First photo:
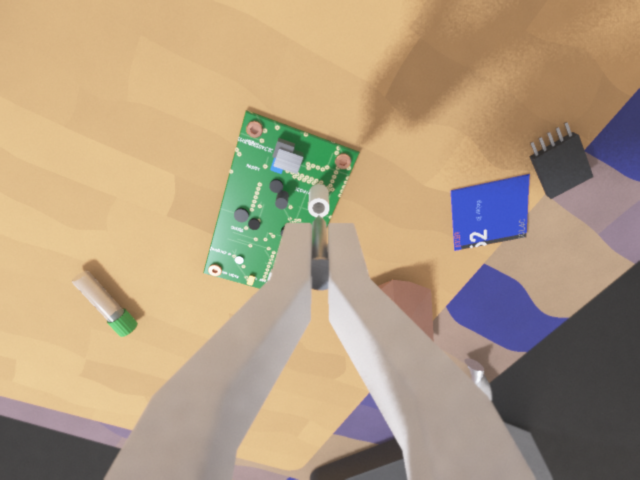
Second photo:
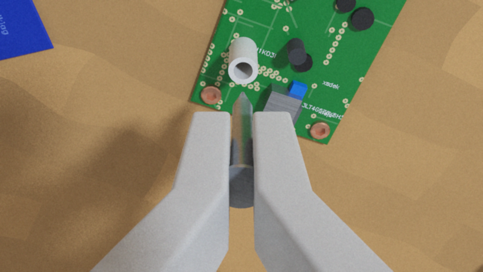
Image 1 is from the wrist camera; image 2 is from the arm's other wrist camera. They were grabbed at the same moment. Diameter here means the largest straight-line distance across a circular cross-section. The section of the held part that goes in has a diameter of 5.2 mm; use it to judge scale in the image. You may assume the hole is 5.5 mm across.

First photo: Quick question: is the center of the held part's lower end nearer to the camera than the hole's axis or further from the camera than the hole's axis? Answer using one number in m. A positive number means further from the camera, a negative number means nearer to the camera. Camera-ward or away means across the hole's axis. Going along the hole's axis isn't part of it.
-0.002

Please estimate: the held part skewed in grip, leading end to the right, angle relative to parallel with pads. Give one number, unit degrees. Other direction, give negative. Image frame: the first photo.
-0.7

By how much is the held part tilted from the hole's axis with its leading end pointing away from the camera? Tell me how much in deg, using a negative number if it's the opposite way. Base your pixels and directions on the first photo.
1.8

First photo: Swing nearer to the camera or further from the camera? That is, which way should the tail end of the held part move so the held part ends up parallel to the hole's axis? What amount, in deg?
further, 1.8 degrees
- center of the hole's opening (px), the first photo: [318, 208]
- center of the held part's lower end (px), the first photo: [319, 215]
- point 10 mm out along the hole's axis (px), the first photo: [318, 219]
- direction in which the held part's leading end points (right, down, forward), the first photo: [-0.01, -0.50, 0.87]
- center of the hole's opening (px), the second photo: [243, 70]
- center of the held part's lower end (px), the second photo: [242, 92]
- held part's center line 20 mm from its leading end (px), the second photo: [242, 134]
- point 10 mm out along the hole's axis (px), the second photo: [243, 87]
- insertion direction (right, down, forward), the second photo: [0.00, -0.54, 0.84]
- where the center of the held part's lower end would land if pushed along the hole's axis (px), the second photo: [242, 76]
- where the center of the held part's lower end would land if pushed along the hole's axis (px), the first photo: [319, 204]
